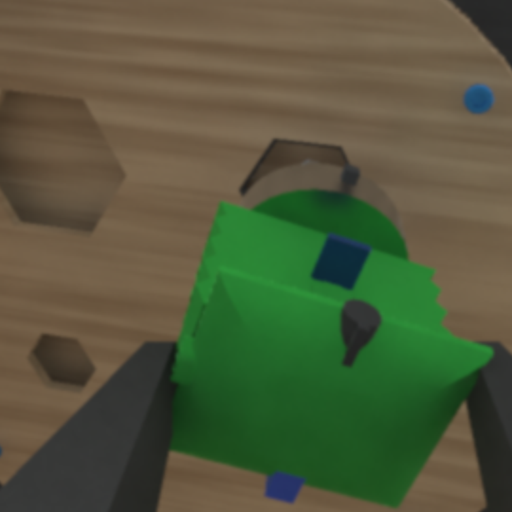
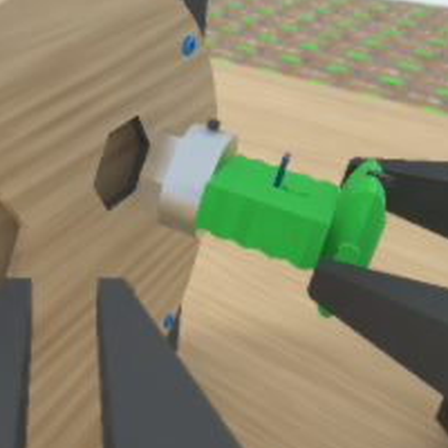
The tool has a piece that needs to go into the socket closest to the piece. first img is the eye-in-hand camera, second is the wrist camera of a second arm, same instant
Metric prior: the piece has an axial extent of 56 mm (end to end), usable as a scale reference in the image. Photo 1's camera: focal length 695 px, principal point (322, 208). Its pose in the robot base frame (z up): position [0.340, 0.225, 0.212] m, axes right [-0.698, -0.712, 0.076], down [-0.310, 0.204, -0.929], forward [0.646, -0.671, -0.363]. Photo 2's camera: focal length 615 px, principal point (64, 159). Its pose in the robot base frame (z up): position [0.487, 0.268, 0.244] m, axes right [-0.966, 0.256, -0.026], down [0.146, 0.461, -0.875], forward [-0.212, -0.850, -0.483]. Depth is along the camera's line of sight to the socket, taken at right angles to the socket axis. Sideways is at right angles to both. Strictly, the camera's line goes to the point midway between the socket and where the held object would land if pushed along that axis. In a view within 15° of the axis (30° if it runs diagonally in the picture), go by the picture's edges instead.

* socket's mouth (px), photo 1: (303, 198)
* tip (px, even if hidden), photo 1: (319, 215)
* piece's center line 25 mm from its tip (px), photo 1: (319, 287)
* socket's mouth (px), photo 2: (122, 163)
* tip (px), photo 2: (154, 165)
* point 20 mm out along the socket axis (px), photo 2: (188, 186)
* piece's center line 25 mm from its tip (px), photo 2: (245, 196)
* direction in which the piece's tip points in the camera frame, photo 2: [-0.87, -0.31, 0.38]
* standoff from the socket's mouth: 7 mm
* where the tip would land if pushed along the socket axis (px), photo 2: (132, 158)
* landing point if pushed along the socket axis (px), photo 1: (325, 202)
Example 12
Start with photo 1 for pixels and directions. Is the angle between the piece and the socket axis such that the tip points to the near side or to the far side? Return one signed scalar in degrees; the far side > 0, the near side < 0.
-3
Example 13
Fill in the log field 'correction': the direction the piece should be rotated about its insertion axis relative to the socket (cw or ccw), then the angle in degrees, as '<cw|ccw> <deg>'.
ccw 16
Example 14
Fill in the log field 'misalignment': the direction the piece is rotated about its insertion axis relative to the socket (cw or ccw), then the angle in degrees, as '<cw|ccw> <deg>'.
cw 16
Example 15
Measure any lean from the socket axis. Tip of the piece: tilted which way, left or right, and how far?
11° to the left
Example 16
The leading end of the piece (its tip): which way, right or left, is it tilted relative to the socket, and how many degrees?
Left, 11°
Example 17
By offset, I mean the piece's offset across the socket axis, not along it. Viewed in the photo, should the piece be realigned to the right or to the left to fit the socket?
Left
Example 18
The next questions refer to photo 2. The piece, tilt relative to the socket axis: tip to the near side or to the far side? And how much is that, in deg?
12 degrees to the near side
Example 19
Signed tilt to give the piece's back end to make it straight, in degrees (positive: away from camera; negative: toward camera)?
-12°
